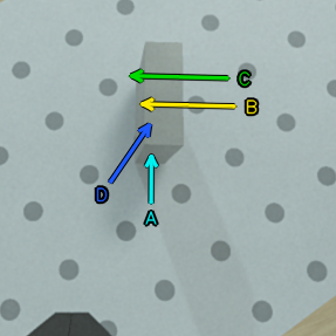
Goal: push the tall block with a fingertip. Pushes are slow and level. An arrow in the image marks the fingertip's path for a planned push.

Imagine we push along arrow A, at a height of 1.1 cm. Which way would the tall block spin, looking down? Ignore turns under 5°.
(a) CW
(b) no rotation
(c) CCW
b
